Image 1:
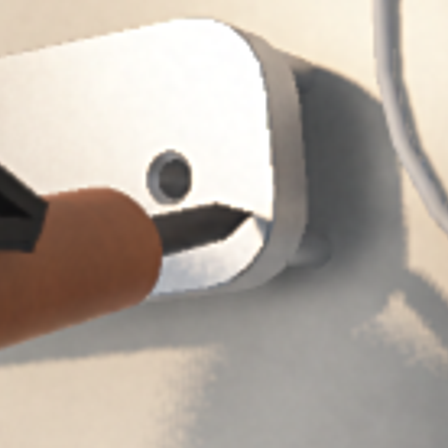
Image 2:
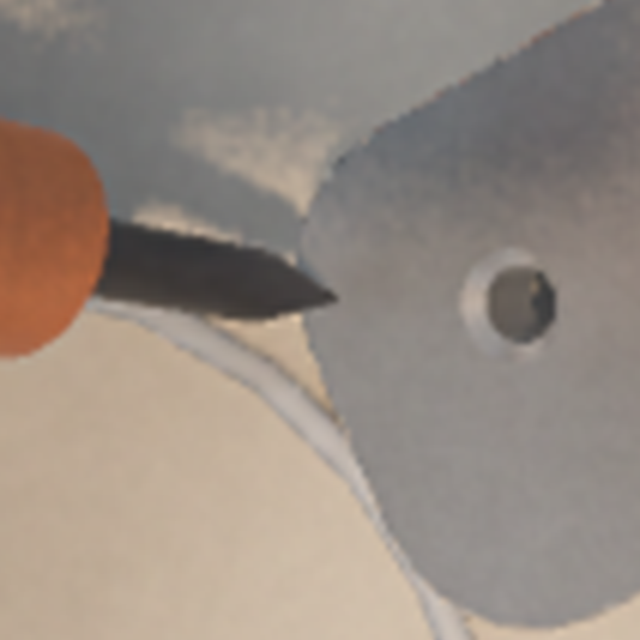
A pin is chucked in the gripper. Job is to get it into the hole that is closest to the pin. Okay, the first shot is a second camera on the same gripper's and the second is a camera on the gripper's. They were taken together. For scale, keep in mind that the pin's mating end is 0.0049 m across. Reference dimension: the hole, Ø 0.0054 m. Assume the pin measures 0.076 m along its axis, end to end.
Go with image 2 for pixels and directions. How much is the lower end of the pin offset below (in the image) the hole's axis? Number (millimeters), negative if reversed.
-2.2

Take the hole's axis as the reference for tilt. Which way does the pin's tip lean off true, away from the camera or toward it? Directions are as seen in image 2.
Toward

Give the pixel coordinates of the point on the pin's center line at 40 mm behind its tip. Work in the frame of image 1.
(20, 270)

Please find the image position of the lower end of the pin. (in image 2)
(332, 299)

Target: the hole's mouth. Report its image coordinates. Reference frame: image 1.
(169, 178)

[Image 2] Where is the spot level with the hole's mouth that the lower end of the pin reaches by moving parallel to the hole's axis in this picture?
(334, 299)

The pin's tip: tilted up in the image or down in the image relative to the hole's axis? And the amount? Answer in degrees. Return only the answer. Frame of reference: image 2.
down, 12°

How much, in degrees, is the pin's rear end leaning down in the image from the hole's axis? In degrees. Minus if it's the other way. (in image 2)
-12

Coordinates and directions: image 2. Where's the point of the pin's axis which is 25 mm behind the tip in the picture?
(51, 248)

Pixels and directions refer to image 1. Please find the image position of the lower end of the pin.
(250, 213)

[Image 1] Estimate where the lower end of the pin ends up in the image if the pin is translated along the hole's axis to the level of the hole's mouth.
(251, 213)

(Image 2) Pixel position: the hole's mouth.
(512, 305)

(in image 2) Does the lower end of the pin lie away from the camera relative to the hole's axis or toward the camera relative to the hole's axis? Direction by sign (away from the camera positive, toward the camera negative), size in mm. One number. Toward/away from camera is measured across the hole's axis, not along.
13.5

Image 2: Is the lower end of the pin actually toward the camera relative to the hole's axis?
no

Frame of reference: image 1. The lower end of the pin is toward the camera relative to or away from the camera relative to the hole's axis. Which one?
toward

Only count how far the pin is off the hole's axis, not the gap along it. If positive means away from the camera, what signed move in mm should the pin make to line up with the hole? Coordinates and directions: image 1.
+13.3 mm
